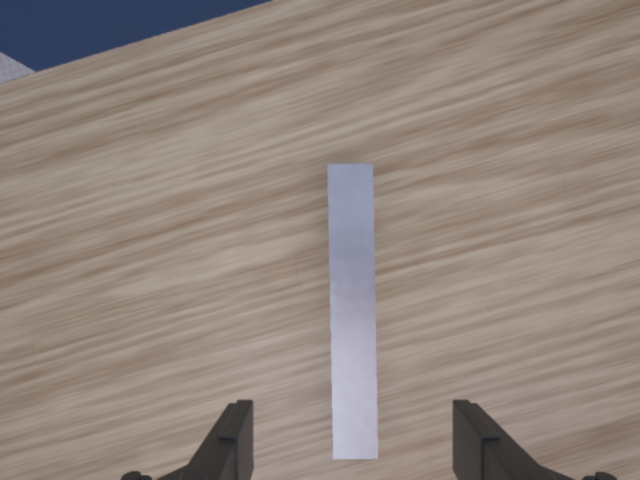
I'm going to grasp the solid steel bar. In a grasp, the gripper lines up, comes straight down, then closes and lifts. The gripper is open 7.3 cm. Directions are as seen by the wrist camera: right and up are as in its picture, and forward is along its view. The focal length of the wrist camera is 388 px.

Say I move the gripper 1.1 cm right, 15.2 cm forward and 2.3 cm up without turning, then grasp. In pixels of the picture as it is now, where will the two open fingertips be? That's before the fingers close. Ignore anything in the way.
(302, 303) and (398, 303)

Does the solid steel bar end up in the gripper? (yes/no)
no

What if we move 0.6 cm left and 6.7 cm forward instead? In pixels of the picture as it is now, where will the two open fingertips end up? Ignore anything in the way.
(263, 372) and (398, 372)

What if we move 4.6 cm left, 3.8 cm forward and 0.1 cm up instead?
(169, 392) and (325, 392)
